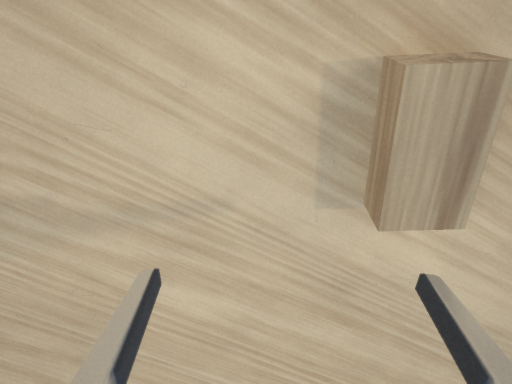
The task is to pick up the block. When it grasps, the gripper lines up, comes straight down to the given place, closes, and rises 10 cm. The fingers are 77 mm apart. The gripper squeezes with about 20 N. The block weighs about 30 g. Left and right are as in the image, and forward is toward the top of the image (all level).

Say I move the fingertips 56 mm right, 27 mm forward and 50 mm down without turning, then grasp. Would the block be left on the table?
No

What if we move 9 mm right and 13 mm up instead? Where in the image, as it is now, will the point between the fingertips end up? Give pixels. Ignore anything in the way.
[324, 314]

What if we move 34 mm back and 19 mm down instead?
[281, 308]

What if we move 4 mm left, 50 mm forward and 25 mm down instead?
[276, 90]

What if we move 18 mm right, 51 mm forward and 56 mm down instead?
[332, 68]
